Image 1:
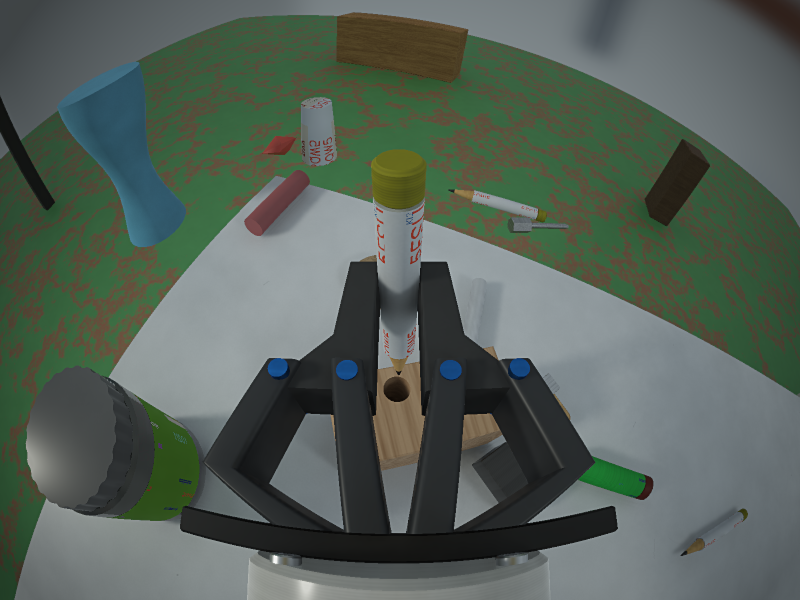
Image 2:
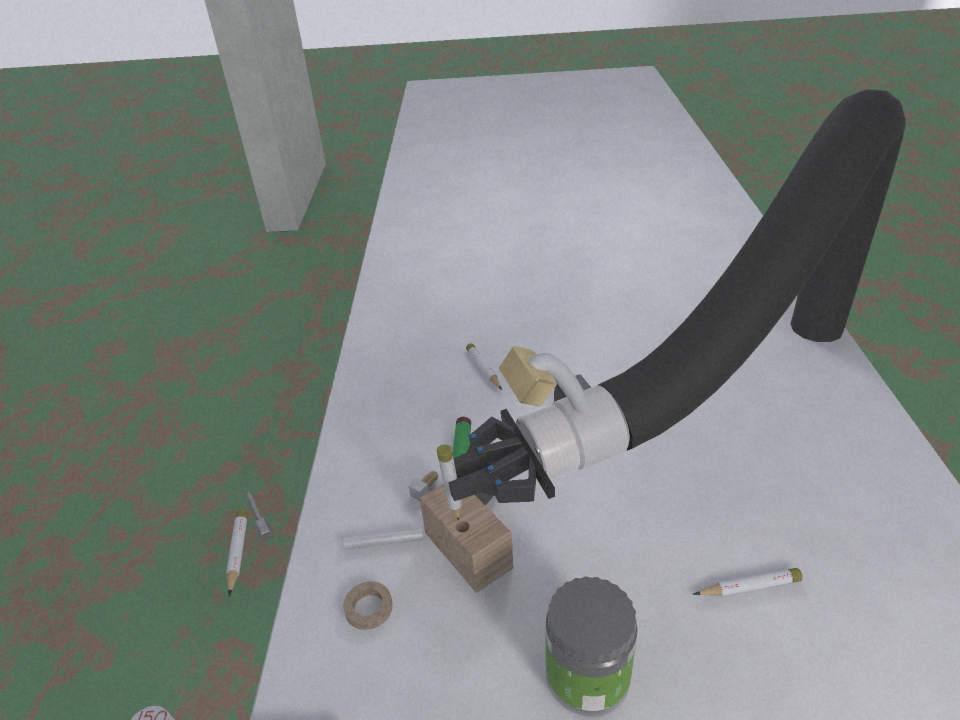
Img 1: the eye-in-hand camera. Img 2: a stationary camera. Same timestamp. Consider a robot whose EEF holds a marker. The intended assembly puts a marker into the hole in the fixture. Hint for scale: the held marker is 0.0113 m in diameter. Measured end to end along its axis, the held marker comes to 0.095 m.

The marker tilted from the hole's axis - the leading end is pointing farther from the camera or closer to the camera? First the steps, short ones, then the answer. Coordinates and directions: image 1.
If it were straight, the marker would be seen about 22° from end-on
It's seen about 26° from end-on
Its rear end leans 26 - 22 = 4° farther from the camera, so its leading end points closer to the camera
Answer: closer

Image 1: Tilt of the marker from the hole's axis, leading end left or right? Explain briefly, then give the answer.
Leading end at (398, 374)
50 mm back along its center line: (398, 298)
If it were straight, that would be at (414, 309)
The difference has a component of 18.0 px left
At about 3.45 px/mm, that's 18.0 / 3.45 = 5.2 mm
Its rear end leans asin(5.2 / 50) = 6° that way, so its leading end points right
Answer: right

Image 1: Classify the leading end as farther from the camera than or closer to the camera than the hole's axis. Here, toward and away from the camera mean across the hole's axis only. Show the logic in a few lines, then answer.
Image 1: leading end at (398, 374), hole at (396, 389)
Image 2: leading end at (458, 519), hole at (462, 526)
Let g be the gap along the axis, d the offset away from image 1's camera, and s the offset to the right in image 1
s ≈ -0.8 mm
In image 1 it looks 6.3 mm out along the axis: 0.34 g + 0.94 d + 0.01 s = 6.3
In image 2 it looks 6.1 mm out along the axis: 0.63 g - 0.04 d + 0.77 s = 6.1
Solving: g = 10.8 mm, d = 2.8 mm
Answer: farther

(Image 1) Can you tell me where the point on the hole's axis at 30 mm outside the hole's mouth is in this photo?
(403, 362)

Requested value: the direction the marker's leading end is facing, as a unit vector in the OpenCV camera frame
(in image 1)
[0.00, 0.61, 0.79]

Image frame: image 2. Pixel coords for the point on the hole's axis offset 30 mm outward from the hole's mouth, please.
(459, 503)

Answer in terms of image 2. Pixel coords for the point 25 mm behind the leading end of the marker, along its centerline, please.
(454, 502)

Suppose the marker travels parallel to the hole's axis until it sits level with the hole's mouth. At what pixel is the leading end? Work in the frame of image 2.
(459, 528)

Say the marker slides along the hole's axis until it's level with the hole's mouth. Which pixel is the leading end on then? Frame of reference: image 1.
(396, 382)

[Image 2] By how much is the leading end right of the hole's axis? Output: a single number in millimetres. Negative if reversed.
-2.8
